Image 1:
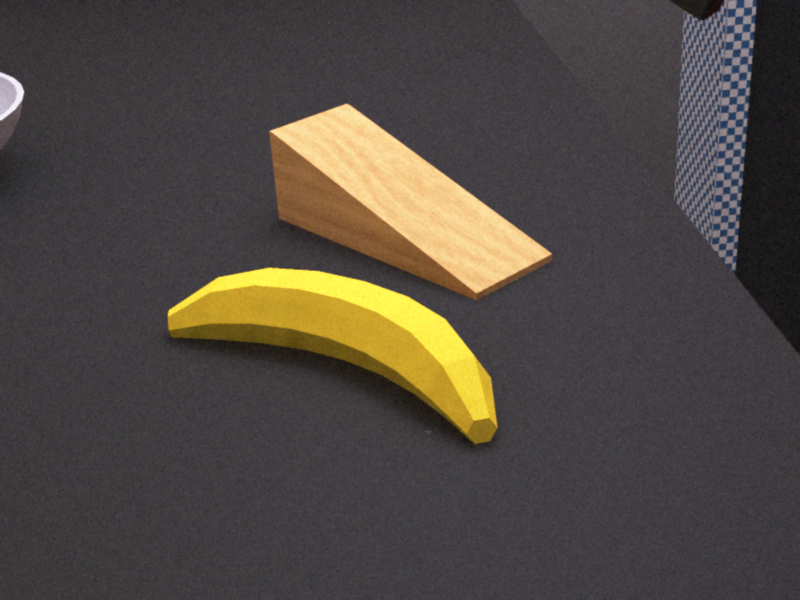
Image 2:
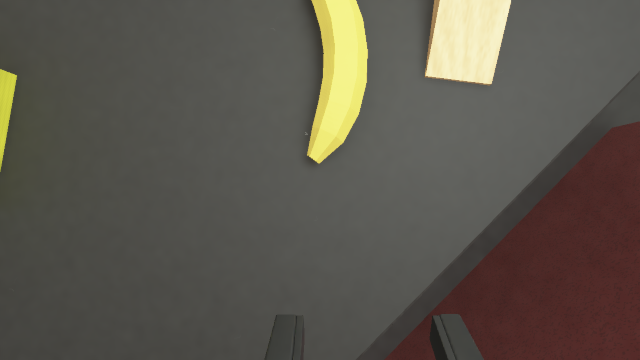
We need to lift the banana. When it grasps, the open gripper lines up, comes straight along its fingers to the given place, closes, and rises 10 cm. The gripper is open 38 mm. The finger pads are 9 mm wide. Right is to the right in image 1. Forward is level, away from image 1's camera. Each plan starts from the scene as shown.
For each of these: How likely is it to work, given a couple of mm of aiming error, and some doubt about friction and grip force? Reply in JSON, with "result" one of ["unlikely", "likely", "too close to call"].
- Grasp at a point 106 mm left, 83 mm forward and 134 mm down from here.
{"result": "likely"}
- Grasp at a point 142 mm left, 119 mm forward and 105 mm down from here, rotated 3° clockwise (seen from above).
{"result": "unlikely"}
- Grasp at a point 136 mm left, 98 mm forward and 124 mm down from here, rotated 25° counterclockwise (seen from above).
{"result": "too close to call"}
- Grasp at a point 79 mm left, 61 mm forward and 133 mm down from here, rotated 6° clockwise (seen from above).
{"result": "likely"}
